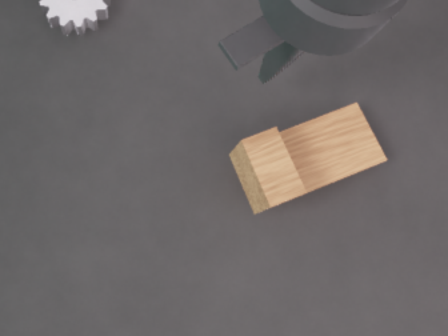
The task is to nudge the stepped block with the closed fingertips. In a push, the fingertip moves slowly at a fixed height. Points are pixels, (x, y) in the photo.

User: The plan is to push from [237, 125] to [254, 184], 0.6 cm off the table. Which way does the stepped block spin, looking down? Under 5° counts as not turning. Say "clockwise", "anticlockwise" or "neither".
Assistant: anticlockwise
